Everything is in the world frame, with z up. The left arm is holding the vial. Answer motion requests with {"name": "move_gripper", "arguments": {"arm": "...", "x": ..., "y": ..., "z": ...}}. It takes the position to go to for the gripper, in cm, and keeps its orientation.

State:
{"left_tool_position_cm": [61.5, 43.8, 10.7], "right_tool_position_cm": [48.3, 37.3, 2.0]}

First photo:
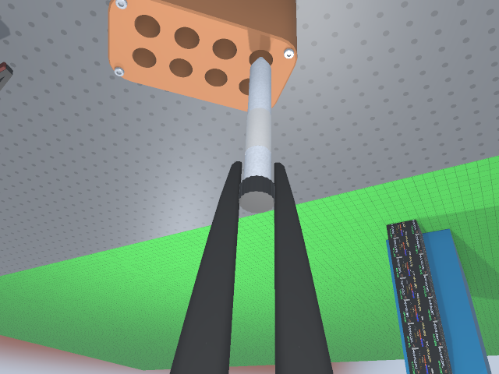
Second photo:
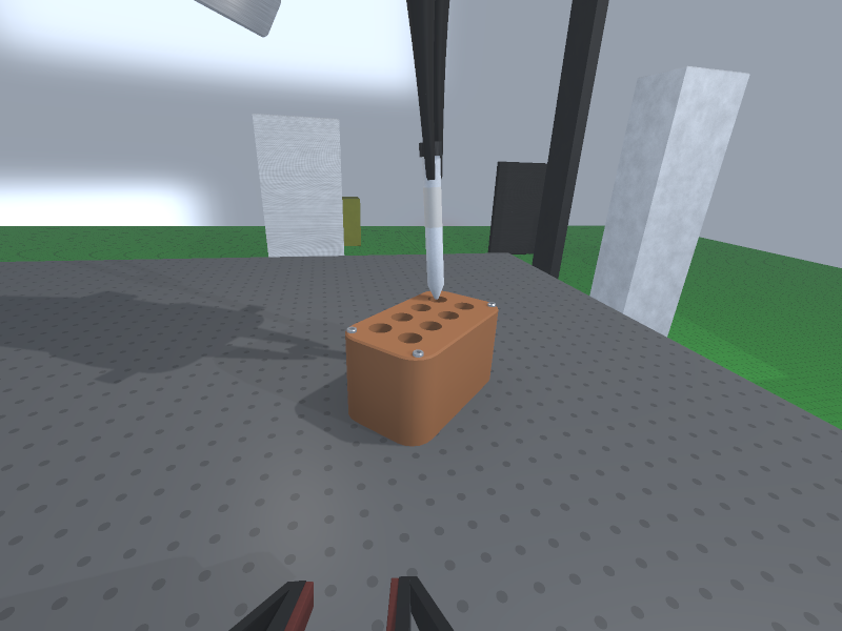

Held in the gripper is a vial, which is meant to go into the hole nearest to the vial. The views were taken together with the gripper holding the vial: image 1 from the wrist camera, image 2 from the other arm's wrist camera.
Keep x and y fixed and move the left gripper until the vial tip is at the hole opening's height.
{"name": "move_gripper", "arguments": {"arm": "left", "x": 61.5, "y": 43.8, "z": 10.7}}

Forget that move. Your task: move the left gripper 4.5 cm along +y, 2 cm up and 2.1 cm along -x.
{"name": "move_gripper", "arguments": {"arm": "left", "x": 59.4, "y": 48.3, "z": 12.7}}
